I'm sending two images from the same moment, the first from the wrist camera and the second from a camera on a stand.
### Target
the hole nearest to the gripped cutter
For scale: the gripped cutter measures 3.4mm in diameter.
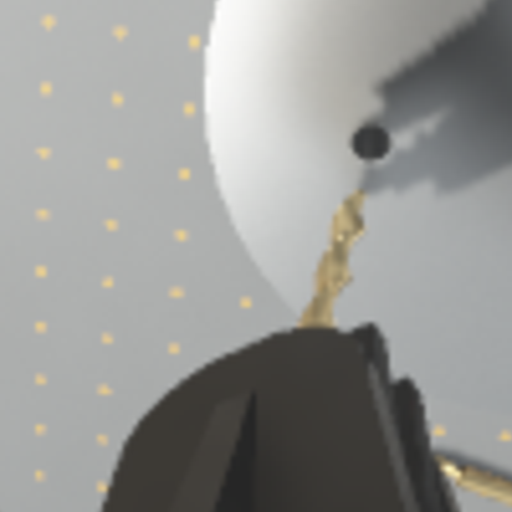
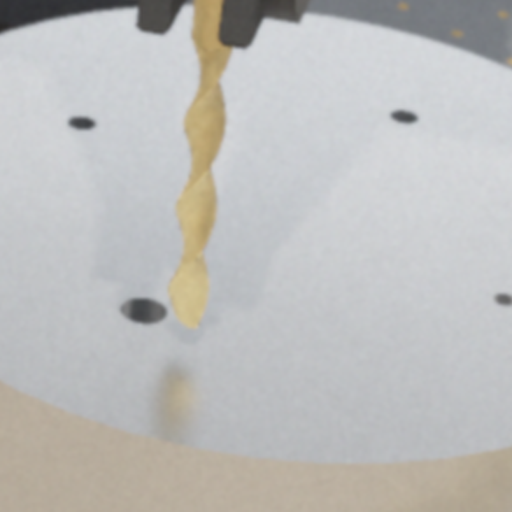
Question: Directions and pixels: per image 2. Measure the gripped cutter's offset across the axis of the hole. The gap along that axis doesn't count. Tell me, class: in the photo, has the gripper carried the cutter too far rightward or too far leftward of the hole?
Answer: It has carried it too far rightward.
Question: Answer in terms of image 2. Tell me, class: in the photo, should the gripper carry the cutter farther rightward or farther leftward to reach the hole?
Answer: It should carry it farther leftward.
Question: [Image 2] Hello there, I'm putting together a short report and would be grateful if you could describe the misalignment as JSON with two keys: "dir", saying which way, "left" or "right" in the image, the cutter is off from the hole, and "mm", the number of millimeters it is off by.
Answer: {"dir": "right", "mm": 3}
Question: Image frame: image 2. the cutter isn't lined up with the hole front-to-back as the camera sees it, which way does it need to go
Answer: back, away from the camera
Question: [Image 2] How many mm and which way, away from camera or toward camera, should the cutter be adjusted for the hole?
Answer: 4 mm away from the camera.
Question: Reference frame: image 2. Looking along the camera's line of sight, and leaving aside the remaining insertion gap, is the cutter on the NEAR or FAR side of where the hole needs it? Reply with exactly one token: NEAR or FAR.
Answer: NEAR
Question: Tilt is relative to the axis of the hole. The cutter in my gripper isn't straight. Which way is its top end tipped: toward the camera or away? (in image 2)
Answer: Toward the camera.
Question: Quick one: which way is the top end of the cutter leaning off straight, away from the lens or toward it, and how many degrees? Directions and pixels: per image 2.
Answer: Toward the lens, 7°
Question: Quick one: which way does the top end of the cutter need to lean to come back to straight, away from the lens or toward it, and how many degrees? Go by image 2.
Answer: Away from the lens, 7°
